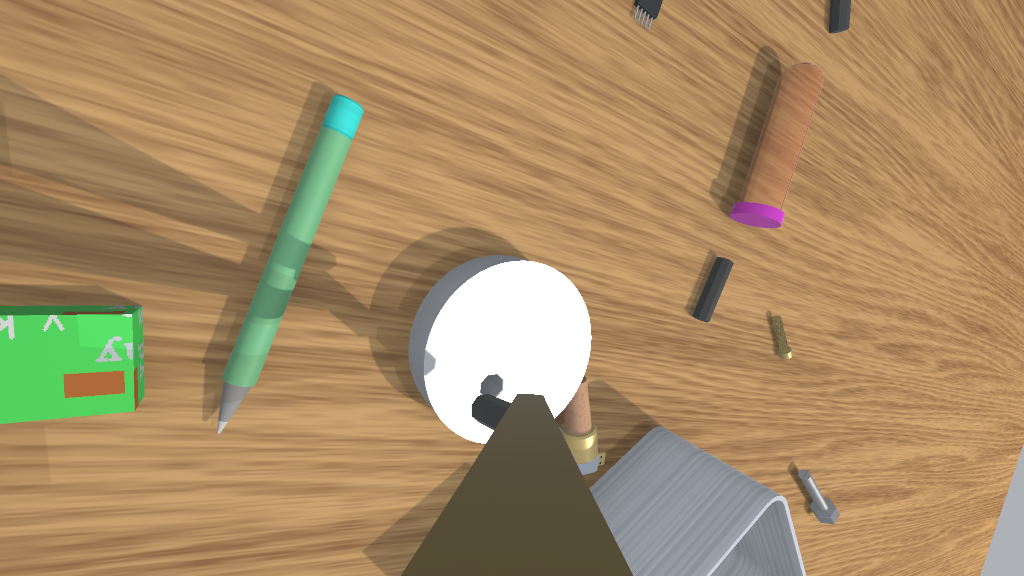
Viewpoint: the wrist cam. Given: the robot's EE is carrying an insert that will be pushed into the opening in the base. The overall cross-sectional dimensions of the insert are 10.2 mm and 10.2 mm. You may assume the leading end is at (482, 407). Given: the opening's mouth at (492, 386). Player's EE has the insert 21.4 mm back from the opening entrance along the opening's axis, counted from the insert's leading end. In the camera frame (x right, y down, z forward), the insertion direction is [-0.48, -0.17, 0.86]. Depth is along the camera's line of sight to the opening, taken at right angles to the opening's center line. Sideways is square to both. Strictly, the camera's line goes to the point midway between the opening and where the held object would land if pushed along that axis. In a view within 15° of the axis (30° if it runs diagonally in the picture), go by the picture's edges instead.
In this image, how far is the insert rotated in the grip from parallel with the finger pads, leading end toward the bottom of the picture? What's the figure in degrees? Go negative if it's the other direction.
8
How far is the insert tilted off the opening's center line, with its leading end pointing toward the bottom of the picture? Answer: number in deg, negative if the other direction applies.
10
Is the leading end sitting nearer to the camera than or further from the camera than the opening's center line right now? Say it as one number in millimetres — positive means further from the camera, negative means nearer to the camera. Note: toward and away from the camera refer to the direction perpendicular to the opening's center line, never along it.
-12
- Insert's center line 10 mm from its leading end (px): (496, 414)
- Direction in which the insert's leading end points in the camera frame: [-0.55, -0.01, 0.83]
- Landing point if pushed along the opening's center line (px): (461, 386)
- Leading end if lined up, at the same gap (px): (515, 406)
